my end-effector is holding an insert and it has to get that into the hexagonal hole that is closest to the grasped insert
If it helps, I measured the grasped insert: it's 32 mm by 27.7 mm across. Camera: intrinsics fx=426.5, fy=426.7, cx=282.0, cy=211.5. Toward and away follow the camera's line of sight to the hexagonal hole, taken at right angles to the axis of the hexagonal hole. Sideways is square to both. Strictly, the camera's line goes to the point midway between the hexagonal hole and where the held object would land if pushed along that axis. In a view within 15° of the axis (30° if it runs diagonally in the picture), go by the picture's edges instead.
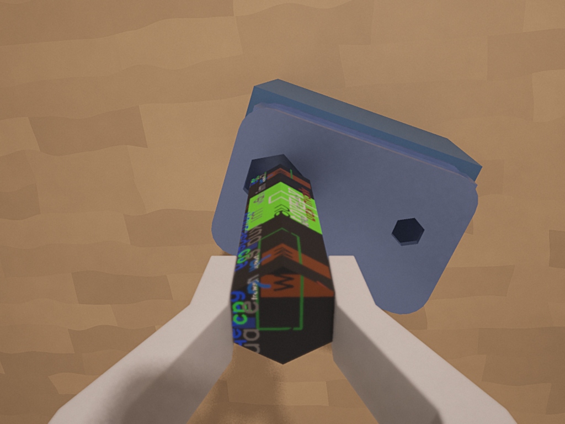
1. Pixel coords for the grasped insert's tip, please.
(280, 196)
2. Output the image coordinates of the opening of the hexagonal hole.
(273, 184)
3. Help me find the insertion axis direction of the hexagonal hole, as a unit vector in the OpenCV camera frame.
[0.14, -0.34, 0.93]
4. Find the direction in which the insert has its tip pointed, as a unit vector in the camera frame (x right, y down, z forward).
[-0.01, -0.38, 0.92]
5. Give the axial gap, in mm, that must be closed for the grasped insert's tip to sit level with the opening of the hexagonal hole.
13.1 mm
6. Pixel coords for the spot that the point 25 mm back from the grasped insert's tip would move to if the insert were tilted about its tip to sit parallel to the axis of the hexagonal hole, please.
(271, 214)
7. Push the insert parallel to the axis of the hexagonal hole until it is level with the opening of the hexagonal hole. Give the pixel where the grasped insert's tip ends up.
(284, 188)
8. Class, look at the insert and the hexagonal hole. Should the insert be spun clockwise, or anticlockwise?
clockwise
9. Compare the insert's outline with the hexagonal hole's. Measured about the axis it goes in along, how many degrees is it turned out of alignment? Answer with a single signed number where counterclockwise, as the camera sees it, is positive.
+18 degrees
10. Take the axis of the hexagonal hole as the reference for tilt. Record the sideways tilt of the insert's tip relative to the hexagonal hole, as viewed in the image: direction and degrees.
Left, 9°
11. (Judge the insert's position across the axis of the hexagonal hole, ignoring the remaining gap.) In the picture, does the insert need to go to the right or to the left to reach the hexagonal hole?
It needs to go to the left.
